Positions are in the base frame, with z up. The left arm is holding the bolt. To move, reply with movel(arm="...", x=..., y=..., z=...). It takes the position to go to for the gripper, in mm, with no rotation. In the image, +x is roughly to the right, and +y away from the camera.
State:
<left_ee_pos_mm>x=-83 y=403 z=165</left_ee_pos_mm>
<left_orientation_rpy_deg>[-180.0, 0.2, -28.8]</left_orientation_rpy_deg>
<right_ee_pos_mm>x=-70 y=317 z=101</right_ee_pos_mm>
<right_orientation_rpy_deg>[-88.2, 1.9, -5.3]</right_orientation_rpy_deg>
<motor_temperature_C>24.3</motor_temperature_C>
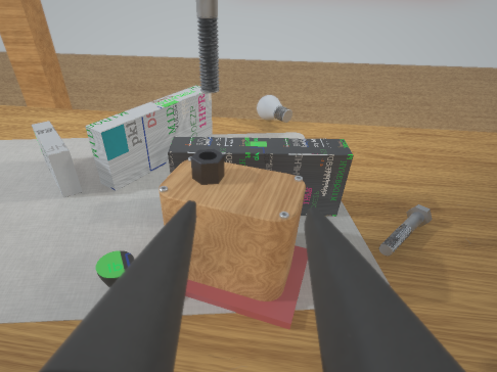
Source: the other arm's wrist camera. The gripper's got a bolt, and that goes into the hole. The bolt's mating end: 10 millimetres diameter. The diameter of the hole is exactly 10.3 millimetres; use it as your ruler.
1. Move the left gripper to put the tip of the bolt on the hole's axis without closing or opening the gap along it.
movel(arm="left", x=-85, y=396, z=165)
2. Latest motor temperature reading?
24.3 C
